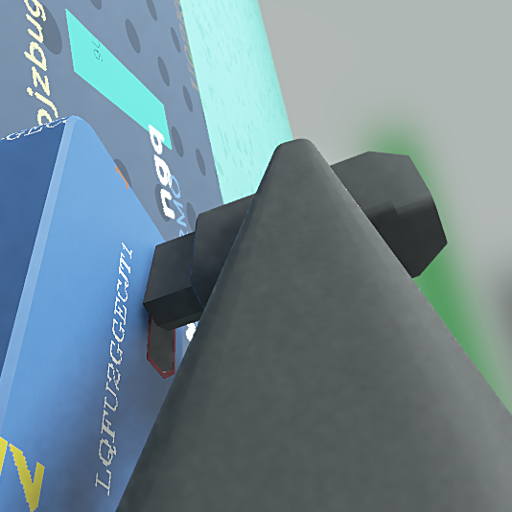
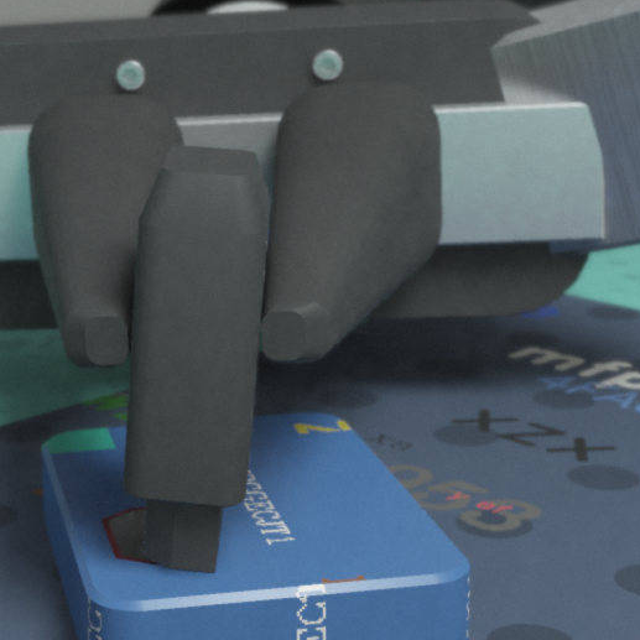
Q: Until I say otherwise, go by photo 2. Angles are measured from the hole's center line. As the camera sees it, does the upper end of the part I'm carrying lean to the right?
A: Yes
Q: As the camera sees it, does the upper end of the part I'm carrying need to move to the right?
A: No
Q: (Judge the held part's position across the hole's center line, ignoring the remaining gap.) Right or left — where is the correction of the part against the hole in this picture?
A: Left
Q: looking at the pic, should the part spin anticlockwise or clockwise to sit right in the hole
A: anticlockwise
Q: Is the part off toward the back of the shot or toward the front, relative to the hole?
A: Toward the front
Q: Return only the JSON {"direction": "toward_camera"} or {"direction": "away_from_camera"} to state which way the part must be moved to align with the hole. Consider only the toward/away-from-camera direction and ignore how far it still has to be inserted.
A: {"direction": "away_from_camera"}
